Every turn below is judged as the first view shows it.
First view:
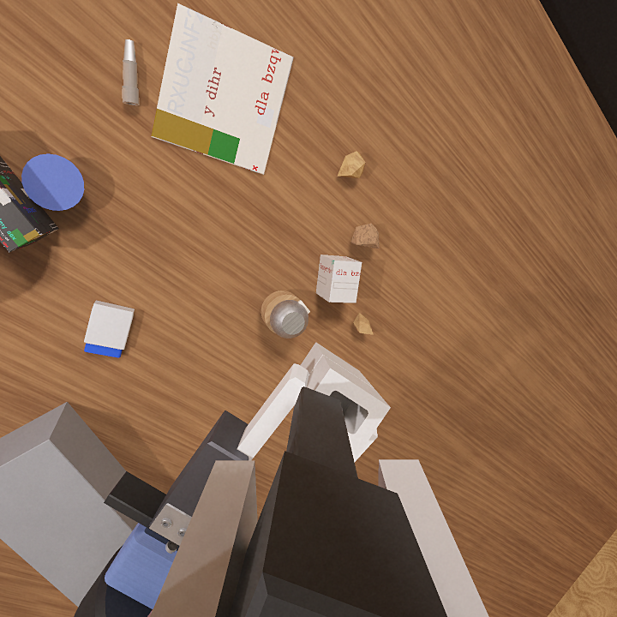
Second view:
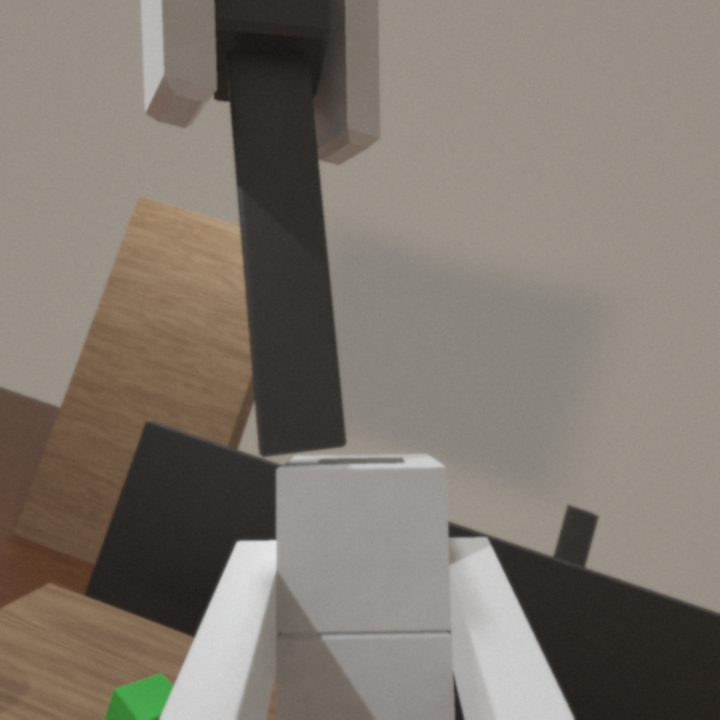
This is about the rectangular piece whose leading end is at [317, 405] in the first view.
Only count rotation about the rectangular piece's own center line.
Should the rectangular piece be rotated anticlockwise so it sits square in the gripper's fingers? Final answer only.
Yes

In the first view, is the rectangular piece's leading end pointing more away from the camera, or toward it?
Away

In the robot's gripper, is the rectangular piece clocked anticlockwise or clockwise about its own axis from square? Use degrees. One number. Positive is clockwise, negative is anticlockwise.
21
